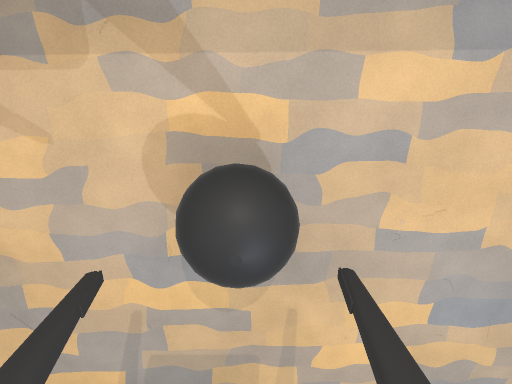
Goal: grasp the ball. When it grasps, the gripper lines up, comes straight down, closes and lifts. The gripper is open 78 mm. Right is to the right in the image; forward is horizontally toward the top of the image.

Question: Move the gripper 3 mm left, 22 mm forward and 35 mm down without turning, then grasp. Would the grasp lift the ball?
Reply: No.

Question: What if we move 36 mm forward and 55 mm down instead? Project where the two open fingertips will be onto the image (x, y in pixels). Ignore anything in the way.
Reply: (134, 126) and (317, 125)

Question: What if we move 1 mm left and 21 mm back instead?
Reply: (111, 323) and (330, 320)

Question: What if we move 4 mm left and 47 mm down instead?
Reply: (131, 210) and (306, 208)

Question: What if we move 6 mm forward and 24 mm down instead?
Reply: (122, 223) and (325, 221)

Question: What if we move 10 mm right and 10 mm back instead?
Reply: (137, 298) and (363, 295)
